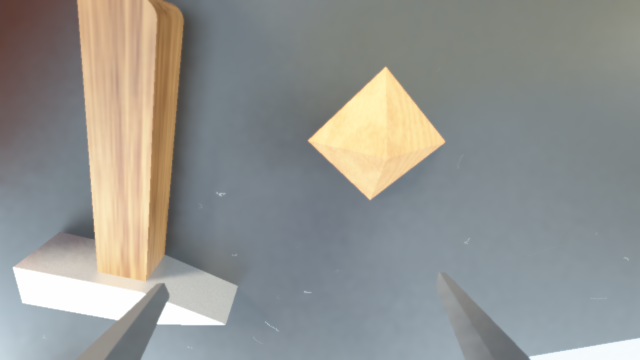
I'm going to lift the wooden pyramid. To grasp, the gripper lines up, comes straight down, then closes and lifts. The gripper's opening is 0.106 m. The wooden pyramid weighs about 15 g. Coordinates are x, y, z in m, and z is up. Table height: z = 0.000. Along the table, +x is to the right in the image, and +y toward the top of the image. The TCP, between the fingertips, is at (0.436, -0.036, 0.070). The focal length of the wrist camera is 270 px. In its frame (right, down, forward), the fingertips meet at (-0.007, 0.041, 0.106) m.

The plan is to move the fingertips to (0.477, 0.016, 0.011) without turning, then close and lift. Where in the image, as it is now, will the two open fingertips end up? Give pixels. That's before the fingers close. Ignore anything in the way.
(280, 118) and (494, 108)

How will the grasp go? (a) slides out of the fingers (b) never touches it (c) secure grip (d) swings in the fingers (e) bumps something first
a

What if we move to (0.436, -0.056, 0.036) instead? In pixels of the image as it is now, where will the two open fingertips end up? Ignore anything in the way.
(208, 261) and (404, 253)

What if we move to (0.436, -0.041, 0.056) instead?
(185, 270) and (422, 261)
